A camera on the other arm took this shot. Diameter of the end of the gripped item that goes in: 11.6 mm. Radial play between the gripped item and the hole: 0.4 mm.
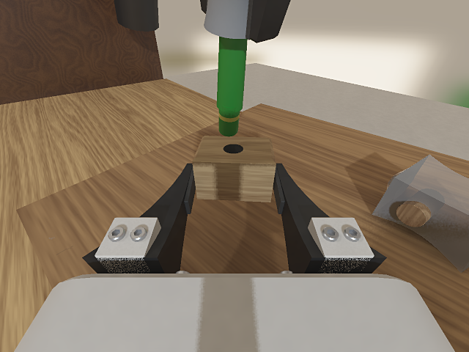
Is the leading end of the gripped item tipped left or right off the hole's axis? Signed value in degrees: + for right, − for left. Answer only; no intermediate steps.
-3

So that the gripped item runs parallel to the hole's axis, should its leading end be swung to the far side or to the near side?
Near side

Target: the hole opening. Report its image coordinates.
(233, 148)

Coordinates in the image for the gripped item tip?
(228, 130)

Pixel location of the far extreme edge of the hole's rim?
(233, 144)

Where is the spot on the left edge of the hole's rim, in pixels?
(223, 148)

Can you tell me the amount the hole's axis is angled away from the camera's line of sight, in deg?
62

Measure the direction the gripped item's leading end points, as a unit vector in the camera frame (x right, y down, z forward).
[-0.07, 0.60, 0.80]

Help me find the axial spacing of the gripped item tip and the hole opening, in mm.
10.2

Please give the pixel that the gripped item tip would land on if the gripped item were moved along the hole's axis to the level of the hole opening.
(228, 145)
